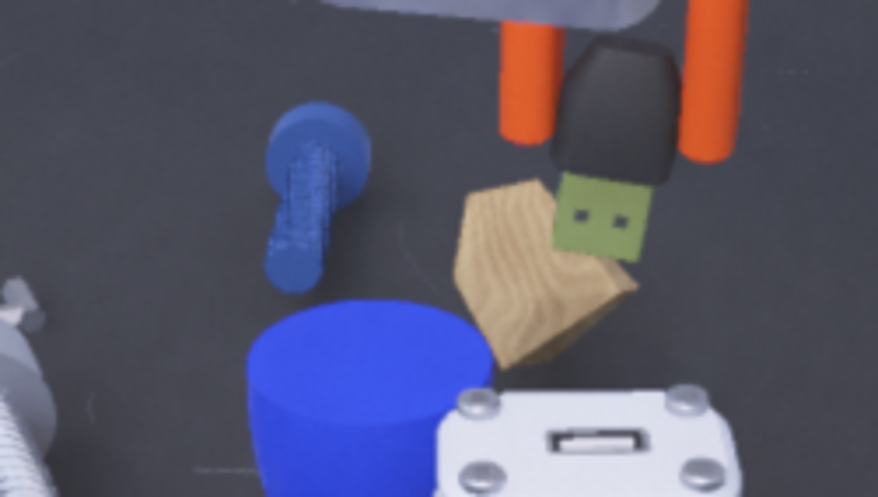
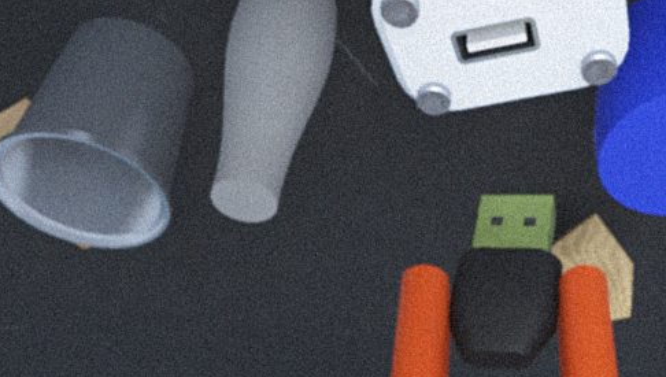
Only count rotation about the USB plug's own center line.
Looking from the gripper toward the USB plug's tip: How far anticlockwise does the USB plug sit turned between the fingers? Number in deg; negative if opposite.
7
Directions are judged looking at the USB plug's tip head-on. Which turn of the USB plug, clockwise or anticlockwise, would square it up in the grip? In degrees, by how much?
7° anticlockwise
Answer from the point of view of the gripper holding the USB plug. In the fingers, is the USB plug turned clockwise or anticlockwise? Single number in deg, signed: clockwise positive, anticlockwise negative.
-7
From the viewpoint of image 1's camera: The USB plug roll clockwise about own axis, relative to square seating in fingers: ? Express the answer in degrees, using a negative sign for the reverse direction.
-7
